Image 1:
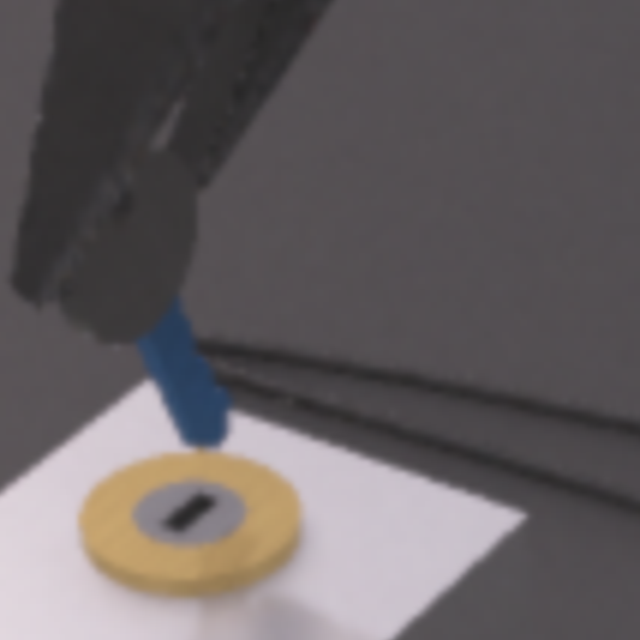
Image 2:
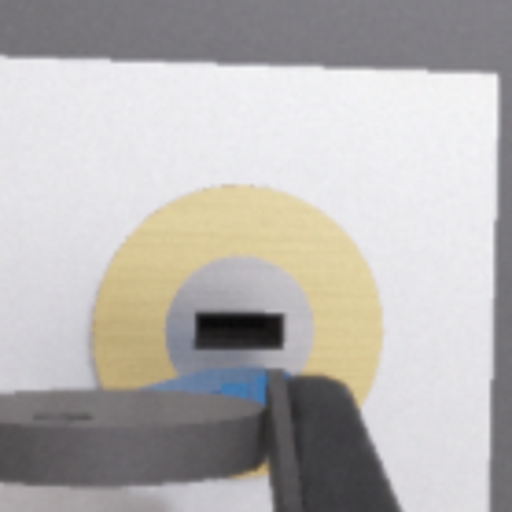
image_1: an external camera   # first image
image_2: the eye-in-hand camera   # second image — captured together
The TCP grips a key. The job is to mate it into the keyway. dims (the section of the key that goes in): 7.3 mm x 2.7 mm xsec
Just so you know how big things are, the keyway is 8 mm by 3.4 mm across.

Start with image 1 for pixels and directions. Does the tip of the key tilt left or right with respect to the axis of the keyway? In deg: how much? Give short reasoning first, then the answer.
Tip at [214, 439]
30 mm back along its center line: [139, 271]
If it were straight, that would be at [197, 209]
The difference has a component of 62.4 px left
At about 9.02 px/mm, that's 62.4 / 9.02 = 6.9 mm
Its tail end leans asin(6.9 / 30) = 13° that way, so its tip points right
Answer: right, 13°

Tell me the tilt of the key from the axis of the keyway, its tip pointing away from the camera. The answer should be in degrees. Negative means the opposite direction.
18

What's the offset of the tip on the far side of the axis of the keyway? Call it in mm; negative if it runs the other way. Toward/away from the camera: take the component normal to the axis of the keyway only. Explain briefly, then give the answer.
Tip at [214, 439], keyway at [189, 513]
Gap along the axis ≈ 10.5 mm
Pushed straight in, it lands at [220, 516]
Its miss has a component of 5.6 px toward the camera
Scale that way ≈ 4.91 px/mm
Offset = 5.6 / 4.91 = 1.1 mm
Answer: -1.1

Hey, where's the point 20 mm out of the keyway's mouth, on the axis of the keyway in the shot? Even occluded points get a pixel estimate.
[178, 364]

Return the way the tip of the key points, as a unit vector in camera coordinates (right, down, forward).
[0.34, 0.71, 0.62]

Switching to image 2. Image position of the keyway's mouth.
[239, 330]

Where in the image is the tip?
[261, 383]

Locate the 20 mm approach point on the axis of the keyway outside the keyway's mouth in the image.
[255, 351]

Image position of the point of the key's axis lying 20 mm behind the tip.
[178, 409]

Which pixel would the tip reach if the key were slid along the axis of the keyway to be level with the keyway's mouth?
[253, 370]

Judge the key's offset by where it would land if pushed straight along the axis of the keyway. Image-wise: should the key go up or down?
Up
